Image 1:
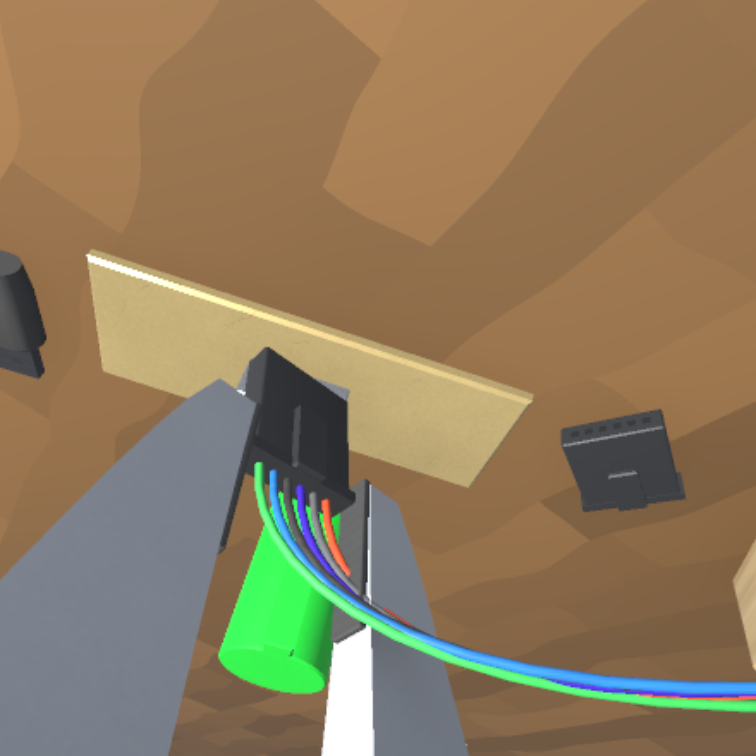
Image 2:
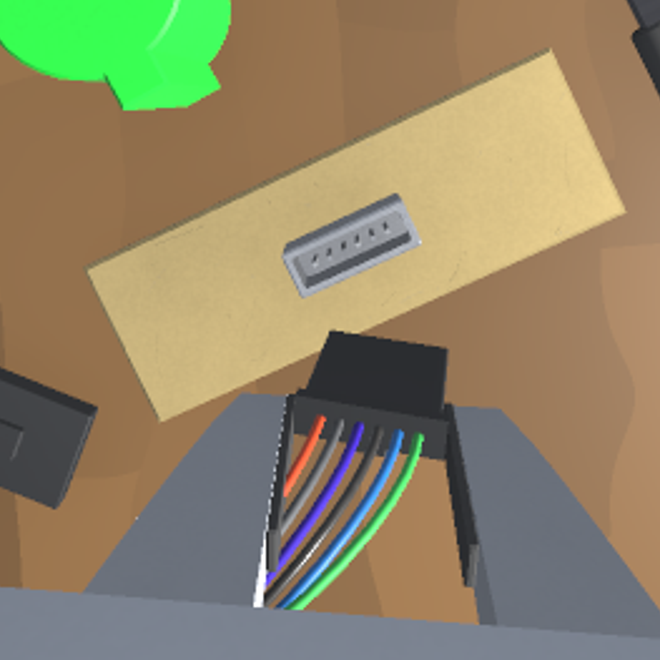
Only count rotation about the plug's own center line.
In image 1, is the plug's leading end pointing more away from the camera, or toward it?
Away
